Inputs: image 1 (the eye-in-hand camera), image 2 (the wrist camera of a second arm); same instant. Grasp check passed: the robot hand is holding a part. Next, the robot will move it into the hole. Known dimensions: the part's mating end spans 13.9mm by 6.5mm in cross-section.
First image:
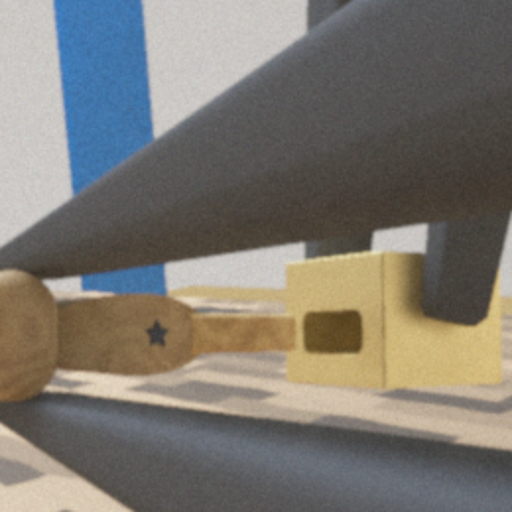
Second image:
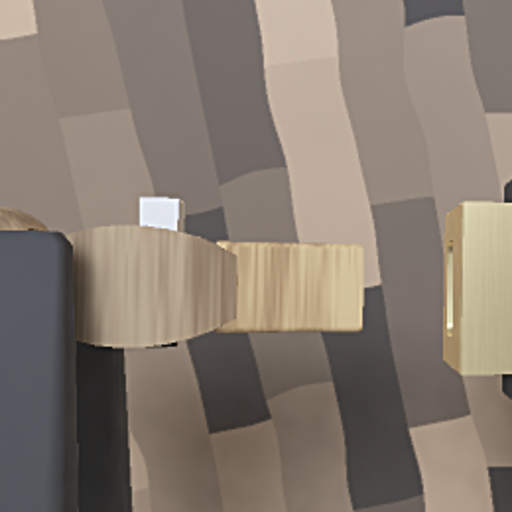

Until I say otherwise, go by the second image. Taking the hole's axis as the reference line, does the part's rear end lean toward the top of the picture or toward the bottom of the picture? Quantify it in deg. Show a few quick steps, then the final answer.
Tip at [362, 288]
30 mm back along its center line: [160, 286]
If it were straight, that would be at [160, 286]
The difference has a component of 0.0 px toward the top of the picture
At about 6.56 px/mm, that's 0.0 / 6.56 = 0.0 mm
Its rear end leans asin(0.0 / 30) = 0° that way
Answer: 0°
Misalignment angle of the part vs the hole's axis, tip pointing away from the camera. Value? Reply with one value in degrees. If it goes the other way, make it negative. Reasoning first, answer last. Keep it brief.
Tip at [362, 288]
30 mm back along its center line: [160, 286]
If it were straight, that would be at [160, 286]
The difference has a component of 0.0 px further from the camera
At about 1.47 px/mm, that's 0.0 / 1.47 = 0.0 mm
Its rear end leans asin(0.0 / 30) = 0° that way
Answer: 0
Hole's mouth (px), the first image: [331, 332]
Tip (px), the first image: [271, 333]
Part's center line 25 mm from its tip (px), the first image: [153, 334]
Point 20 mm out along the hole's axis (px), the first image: [244, 333]
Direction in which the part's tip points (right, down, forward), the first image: [0.91, 0.00, 0.41]
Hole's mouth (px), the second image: [449, 288]
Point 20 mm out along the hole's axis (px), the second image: [324, 287]
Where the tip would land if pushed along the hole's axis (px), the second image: [449, 288]
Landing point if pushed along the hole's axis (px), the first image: [331, 332]
